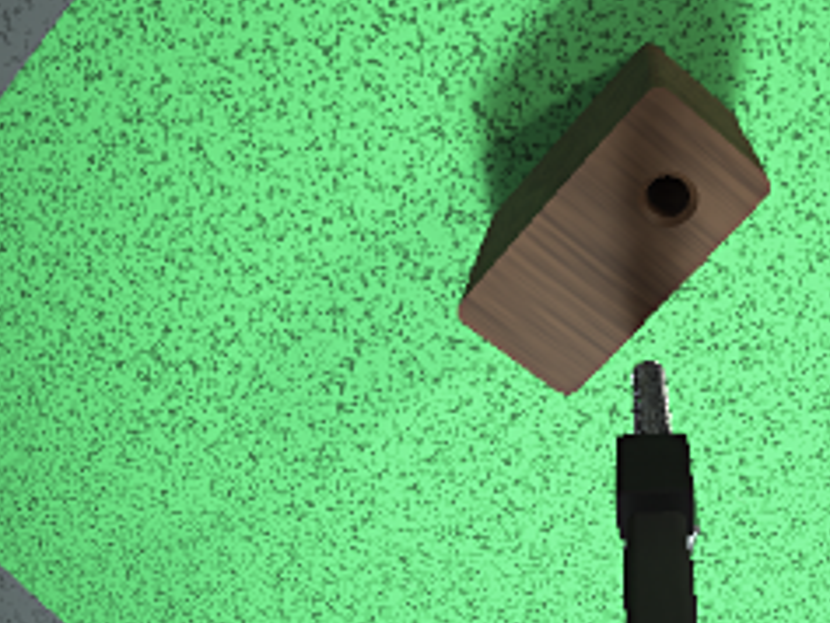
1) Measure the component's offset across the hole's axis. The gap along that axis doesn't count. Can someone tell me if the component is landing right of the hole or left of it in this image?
It's landing left of it.
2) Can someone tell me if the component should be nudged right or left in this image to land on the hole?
It should be nudged right.
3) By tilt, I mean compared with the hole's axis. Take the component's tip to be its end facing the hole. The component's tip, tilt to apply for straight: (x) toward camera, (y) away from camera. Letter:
y
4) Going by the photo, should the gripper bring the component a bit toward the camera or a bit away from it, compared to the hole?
A bit toward the camera, 37.8 mm.
